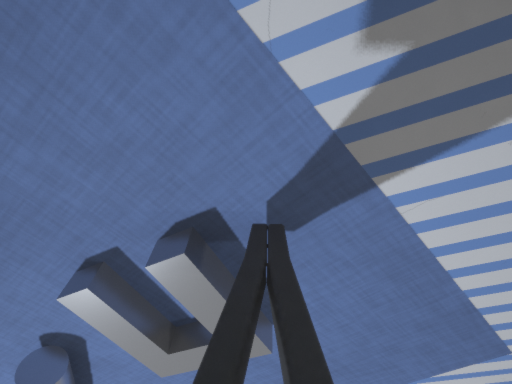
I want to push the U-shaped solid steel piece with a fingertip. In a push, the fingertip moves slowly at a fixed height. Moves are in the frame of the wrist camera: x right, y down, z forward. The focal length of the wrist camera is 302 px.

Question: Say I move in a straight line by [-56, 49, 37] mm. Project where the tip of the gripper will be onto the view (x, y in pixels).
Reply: [175, 309]

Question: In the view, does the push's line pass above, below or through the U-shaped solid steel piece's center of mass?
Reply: Above it

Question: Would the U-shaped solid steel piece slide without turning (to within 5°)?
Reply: No.
